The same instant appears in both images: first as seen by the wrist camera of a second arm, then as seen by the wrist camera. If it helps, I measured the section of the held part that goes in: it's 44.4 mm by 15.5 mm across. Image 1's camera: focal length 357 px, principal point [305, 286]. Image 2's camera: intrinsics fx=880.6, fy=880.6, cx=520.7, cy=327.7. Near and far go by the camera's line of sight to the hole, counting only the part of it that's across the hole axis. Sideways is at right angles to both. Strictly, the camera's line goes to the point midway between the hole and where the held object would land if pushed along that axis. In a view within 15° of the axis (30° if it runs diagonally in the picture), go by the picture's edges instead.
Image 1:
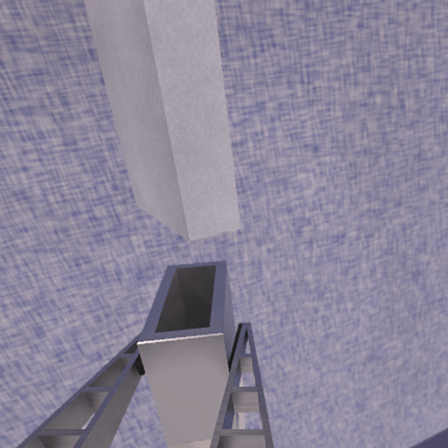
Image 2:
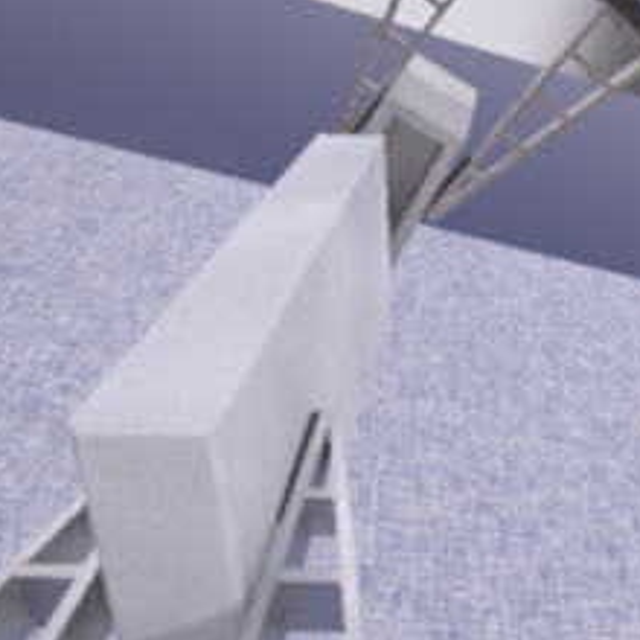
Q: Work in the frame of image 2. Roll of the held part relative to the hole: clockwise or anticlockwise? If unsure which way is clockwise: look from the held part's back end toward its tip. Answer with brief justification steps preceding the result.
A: Across its tip, its midline runs from [330, 221] to [384, 222]
Matched to the hole, that would run from [333, 209] to [381, 235]
So it's rolled about 30° anticlockwise
So: Anticlockwise

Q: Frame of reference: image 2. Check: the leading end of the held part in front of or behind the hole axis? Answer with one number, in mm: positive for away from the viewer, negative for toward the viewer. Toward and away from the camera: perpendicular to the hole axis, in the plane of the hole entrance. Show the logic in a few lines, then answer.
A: Image 2: tip at [357, 222], hole at [381, 199]
Image 1: tip at [184, 218], hole at [190, 293]
Let g be the gap along the axis, d the offset away from image 2's camera, and s the offset to the right in image 2
s ≈ -2.7 mm
In image 2 it looks 7.8 mm out along the axis: 0.32 g + 0.95 d + 0.02 s = 7.8
In image 1 it looks 23.8 mm out along the axis: 0.88 g + 0.47 d + 0.08 s = 23.8
Solving: g = 27.9 mm, d = -1.1 mm
So: -1.1

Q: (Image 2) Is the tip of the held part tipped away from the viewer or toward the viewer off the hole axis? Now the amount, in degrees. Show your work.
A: If it were straight, the held part would be seen about 21° from end-on
It's seen about 21° from end-on
Its back end leans 21 - 21 = 0°
So: 0 degrees

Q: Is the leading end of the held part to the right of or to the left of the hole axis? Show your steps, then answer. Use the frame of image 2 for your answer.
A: Tip at [357, 222], hole at [381, 199]
Gap along the axis ≈ 27.8 mm
Pushed straight in, it lands at [373, 191]
Its miss has a component of 10.0 px to the left
Scale that way ≈ 3.64 px/mm
Offset = 10.0 / 3.64 = 2.7 mm
So: Left

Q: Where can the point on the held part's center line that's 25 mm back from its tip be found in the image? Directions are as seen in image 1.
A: [167, 134]

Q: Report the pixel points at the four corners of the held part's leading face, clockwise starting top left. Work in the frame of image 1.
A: [141, 209], [178, 201], [236, 230], [192, 242]

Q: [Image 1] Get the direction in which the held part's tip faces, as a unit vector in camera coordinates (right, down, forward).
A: [0.02, 0.87, 0.48]

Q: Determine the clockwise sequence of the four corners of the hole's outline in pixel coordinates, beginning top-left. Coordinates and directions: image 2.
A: [392, 114], [445, 145], [370, 277], [320, 250]

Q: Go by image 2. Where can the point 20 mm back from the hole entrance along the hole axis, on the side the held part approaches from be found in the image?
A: [370, 221]

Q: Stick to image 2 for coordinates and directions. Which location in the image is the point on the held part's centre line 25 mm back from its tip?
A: [340, 257]

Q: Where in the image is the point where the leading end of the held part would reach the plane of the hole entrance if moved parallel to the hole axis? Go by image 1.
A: [198, 294]
